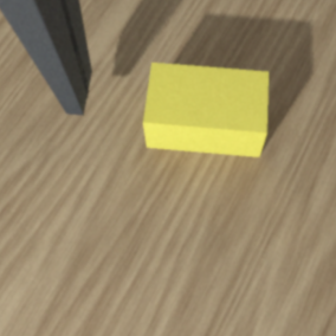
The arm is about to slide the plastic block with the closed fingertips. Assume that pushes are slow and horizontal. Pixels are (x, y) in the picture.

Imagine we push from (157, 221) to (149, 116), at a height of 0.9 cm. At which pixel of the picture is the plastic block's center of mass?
(206, 110)

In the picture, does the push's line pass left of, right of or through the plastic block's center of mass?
Left of it

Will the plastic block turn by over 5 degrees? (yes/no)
yes
